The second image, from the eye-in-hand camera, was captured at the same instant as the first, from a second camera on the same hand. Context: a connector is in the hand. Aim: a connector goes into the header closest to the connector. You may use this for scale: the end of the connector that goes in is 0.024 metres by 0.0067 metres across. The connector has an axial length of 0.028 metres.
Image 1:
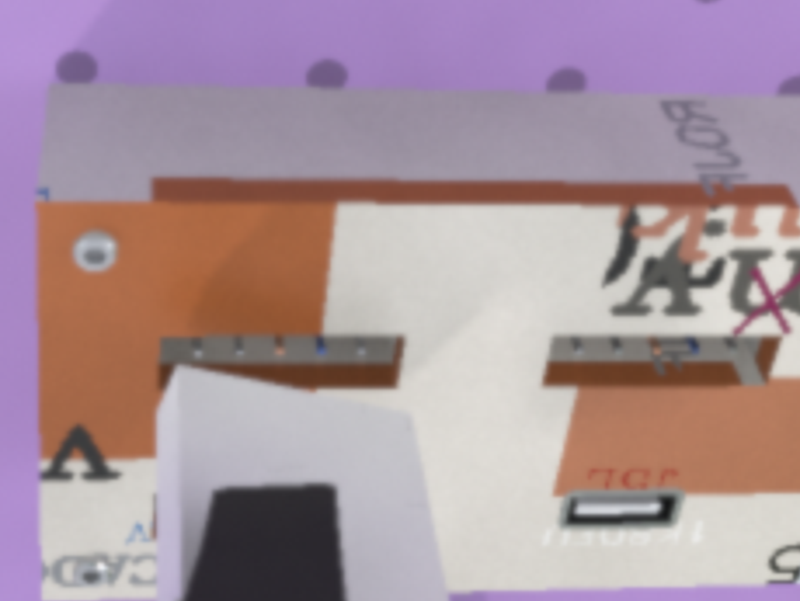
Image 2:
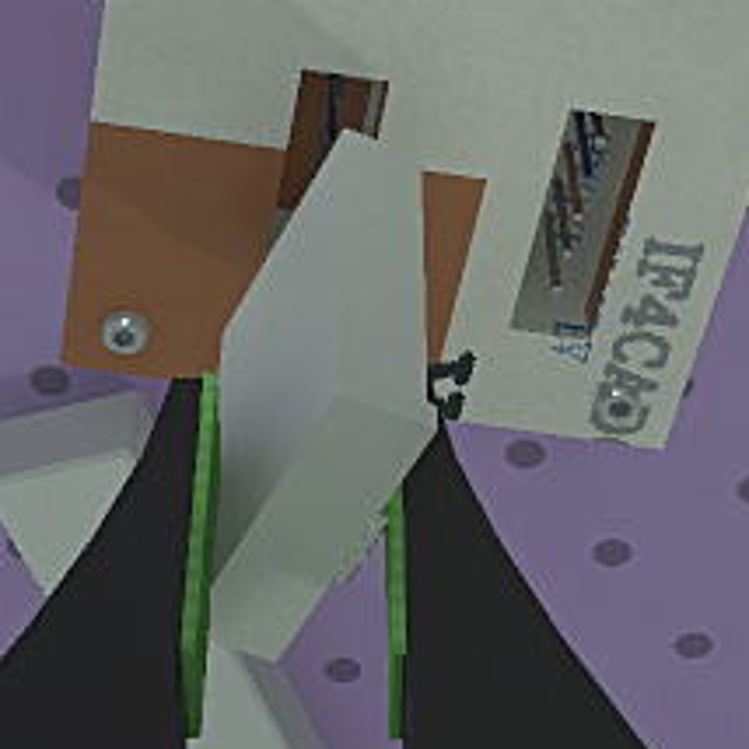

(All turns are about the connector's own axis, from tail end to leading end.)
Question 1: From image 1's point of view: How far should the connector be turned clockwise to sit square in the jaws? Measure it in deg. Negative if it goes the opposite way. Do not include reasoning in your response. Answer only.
-24.8
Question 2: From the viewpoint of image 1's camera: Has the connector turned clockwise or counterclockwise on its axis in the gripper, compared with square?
clockwise
